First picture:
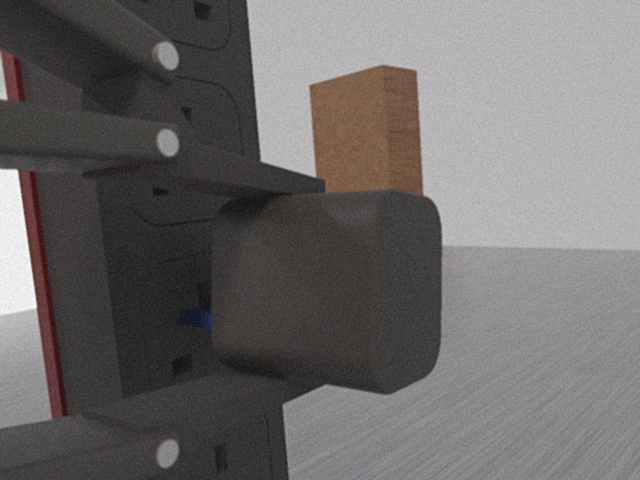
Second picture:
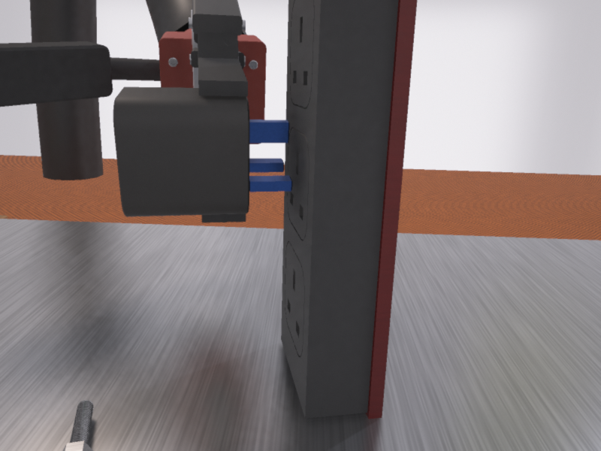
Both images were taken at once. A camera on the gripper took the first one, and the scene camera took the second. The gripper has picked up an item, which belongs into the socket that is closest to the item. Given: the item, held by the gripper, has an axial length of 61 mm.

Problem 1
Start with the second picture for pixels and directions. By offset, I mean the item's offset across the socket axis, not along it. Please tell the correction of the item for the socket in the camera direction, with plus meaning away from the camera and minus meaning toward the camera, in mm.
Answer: +3.3 mm
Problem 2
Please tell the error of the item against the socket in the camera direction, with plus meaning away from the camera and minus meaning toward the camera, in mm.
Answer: -3.3 mm
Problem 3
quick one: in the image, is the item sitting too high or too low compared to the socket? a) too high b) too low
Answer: a
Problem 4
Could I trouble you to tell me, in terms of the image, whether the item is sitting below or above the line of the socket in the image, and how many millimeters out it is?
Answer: Above, 12.3 mm
